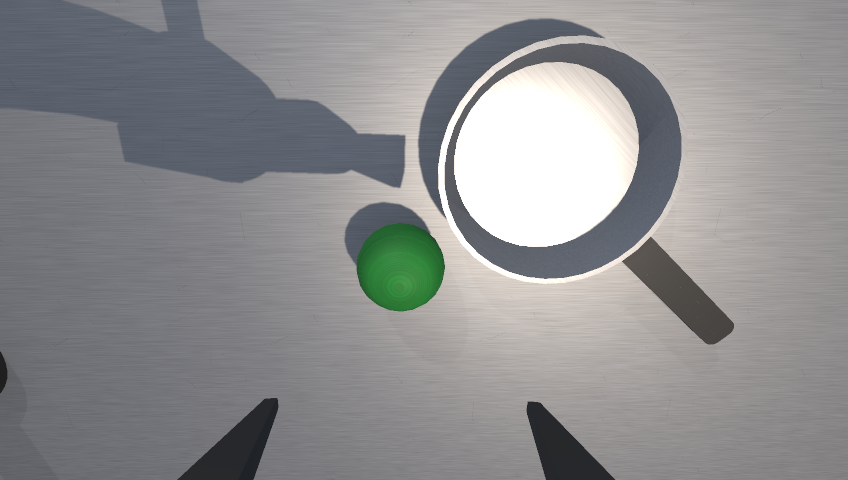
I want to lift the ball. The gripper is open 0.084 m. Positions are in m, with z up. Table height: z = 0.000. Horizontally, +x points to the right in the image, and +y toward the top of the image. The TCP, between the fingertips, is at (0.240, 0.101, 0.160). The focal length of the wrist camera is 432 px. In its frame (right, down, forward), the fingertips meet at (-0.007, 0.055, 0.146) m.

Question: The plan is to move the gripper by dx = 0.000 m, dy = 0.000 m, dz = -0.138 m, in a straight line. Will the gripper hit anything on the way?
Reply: Yes
